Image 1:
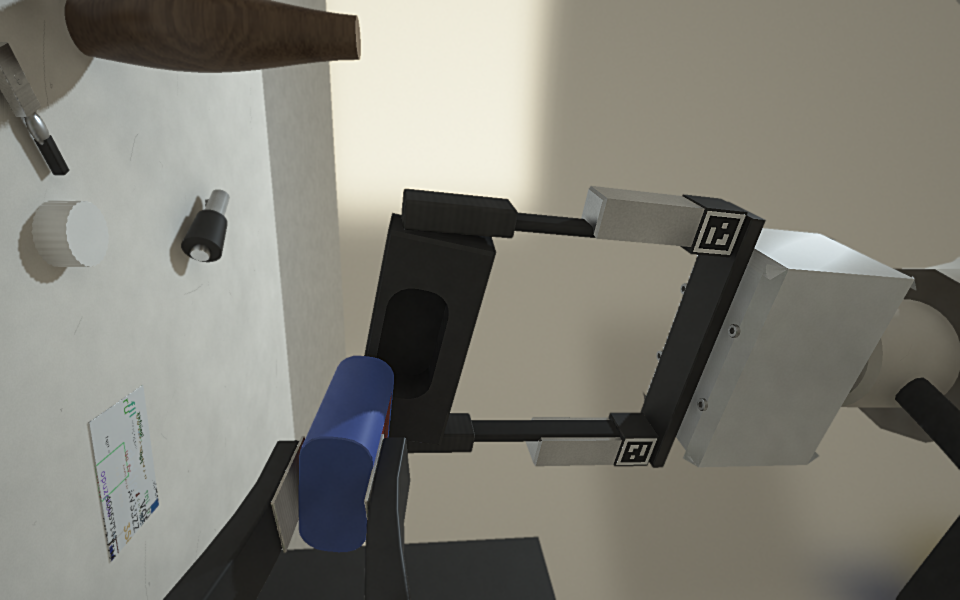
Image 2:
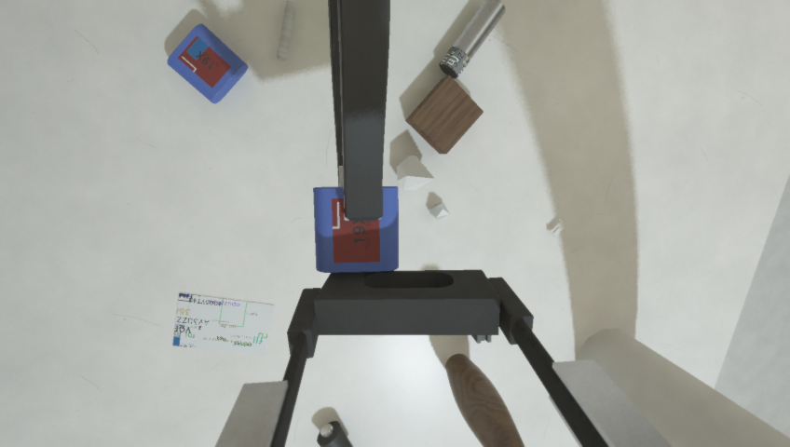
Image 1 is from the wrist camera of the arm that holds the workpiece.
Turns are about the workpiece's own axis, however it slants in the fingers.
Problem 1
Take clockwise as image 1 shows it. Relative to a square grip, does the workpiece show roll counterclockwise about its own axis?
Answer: No
